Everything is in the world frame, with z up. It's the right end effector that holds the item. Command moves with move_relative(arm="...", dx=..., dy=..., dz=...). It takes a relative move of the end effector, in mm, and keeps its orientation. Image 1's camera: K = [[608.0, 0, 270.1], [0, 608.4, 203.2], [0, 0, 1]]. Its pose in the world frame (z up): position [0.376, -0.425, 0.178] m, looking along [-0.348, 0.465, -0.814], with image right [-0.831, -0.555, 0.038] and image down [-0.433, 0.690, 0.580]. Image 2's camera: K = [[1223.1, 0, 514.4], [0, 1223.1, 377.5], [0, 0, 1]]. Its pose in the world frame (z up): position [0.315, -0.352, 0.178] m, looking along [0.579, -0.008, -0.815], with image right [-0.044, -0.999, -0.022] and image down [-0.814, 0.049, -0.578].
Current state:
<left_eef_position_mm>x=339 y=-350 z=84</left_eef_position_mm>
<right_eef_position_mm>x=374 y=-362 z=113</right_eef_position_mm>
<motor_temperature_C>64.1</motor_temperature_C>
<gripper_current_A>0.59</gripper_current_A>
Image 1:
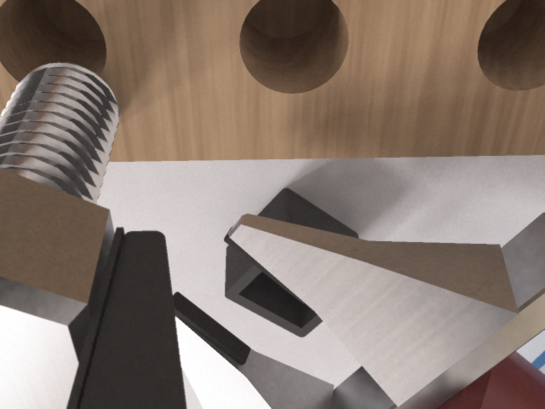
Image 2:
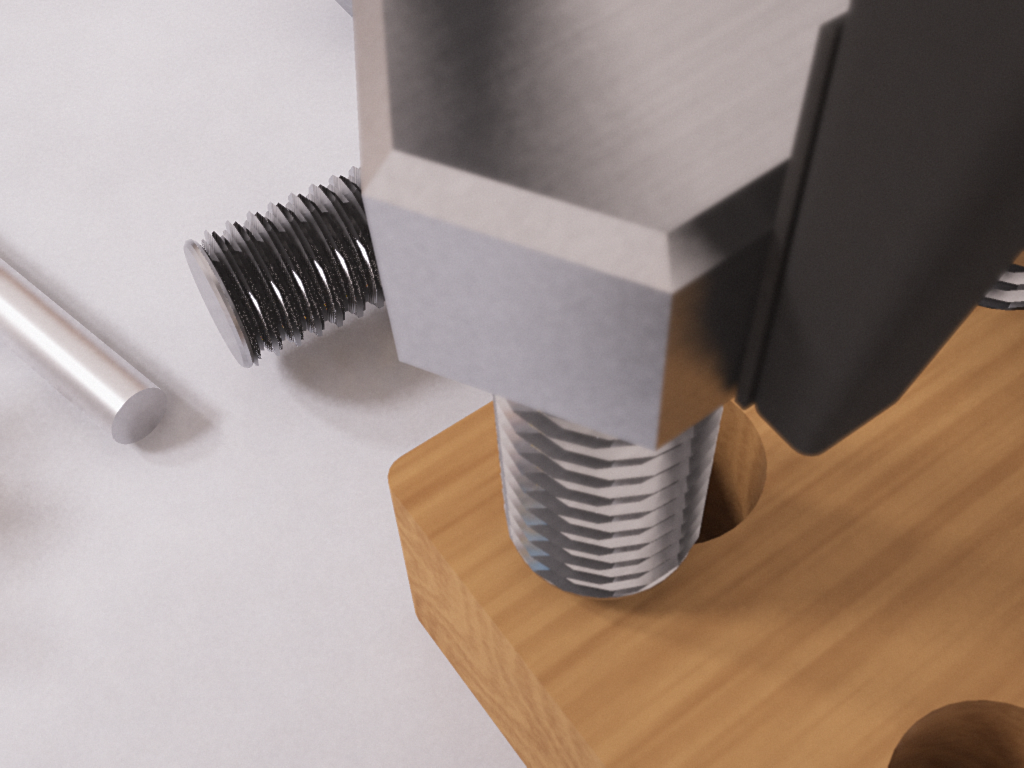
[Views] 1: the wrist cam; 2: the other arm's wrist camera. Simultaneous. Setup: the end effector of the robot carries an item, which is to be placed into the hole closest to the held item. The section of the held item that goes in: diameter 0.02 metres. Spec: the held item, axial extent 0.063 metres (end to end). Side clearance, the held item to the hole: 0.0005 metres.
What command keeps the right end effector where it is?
move_relative(arm="right", dx=0, dy=0, dz=0)

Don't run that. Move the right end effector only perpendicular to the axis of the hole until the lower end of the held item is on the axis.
move_relative(arm="right", dx=8, dy=-8, dz=0)
